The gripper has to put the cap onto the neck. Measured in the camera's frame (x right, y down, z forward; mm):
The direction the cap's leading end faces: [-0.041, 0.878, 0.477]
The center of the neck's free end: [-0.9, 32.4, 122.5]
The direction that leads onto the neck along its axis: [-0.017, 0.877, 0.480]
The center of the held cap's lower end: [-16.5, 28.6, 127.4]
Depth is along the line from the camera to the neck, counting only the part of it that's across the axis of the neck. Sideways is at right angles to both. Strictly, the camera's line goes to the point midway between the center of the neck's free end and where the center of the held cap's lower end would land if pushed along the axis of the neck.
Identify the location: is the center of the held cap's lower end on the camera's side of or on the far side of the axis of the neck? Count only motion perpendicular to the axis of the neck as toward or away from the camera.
Far side
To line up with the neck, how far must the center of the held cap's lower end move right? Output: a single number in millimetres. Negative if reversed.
15.1
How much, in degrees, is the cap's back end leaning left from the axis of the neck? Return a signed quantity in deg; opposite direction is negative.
-1
